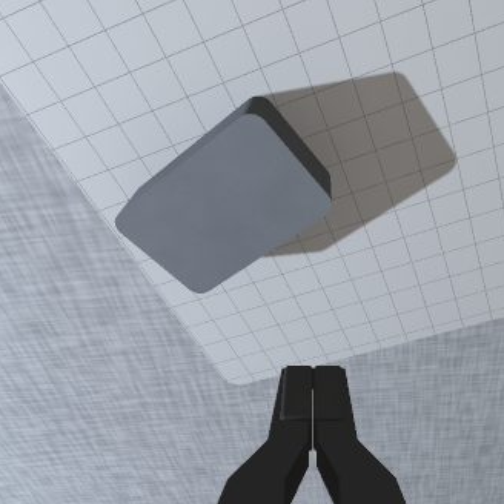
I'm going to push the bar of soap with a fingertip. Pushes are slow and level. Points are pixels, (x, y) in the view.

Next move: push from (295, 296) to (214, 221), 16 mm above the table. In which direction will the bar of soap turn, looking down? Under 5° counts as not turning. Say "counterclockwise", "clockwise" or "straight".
clockwise
